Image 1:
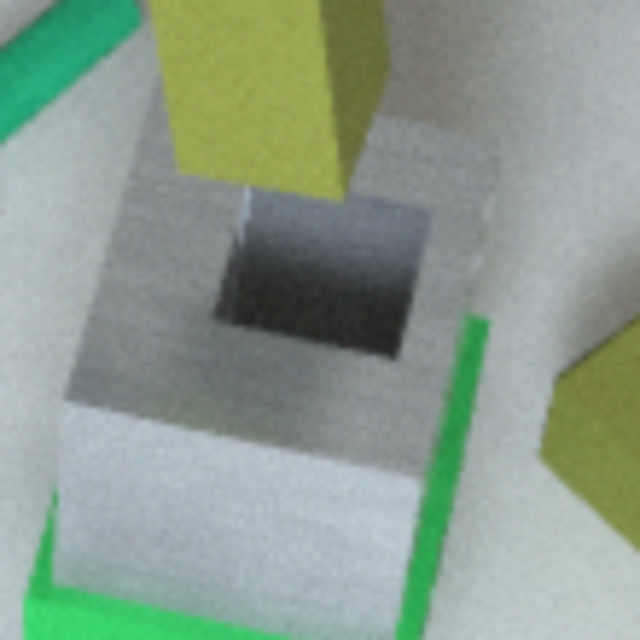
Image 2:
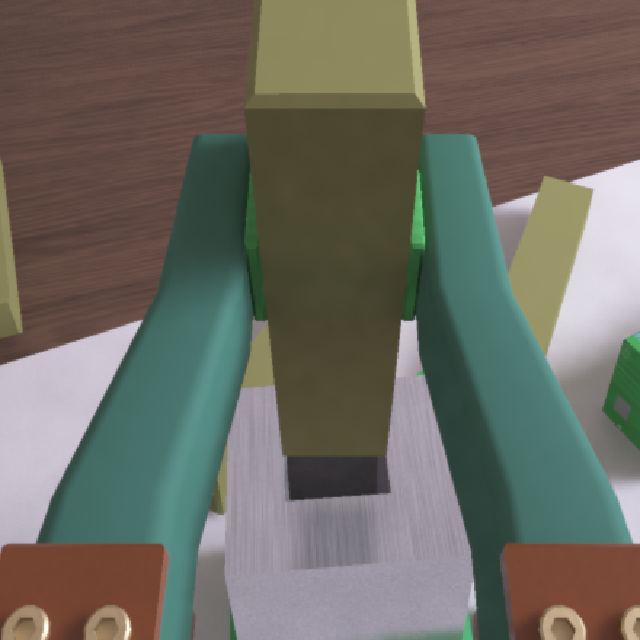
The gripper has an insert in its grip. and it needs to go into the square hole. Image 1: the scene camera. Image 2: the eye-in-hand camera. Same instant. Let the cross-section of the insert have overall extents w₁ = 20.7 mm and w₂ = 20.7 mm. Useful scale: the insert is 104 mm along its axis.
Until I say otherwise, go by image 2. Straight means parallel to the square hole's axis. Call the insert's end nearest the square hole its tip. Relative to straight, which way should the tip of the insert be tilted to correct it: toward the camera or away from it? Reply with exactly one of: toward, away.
toward
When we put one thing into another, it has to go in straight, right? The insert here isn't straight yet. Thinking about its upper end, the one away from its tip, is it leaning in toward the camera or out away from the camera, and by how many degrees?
In toward the camera, 9.3 degrees.
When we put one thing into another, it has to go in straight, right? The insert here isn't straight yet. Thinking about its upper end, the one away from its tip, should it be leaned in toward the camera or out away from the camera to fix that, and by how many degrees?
Out away from the camera, 9.3 degrees.
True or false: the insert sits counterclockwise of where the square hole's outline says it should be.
False.
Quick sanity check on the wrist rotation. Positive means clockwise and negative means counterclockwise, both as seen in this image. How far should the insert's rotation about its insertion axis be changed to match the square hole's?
-4.3°
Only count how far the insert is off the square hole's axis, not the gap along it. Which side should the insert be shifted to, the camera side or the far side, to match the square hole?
The far side, 7.0 mm.
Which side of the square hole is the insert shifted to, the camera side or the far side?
The camera side, 7.0 mm.
